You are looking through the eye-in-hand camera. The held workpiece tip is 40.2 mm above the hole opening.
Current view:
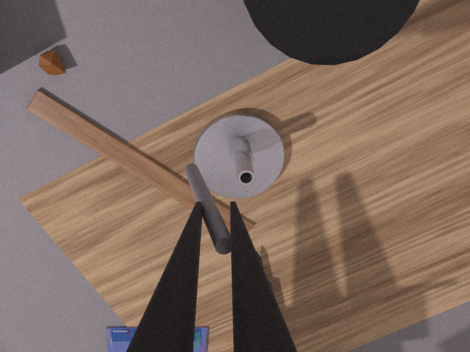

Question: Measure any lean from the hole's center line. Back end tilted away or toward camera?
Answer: toward
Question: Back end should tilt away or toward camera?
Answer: away
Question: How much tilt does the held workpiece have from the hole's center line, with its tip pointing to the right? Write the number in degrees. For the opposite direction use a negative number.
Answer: -10
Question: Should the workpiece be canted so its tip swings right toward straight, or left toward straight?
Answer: Right
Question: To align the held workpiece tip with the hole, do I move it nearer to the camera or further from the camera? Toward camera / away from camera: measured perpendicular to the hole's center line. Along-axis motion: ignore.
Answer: further
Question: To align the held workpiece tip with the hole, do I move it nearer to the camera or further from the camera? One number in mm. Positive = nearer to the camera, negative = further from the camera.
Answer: -28.3
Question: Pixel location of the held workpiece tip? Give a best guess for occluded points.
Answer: (191, 169)
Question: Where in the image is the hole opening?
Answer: (246, 177)
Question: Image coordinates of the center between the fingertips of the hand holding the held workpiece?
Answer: (216, 209)
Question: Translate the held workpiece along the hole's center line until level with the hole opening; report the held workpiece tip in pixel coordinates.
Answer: (191, 139)
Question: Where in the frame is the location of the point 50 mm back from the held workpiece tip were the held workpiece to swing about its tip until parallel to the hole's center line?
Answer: (190, 226)
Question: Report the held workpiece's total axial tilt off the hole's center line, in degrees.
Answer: 10°
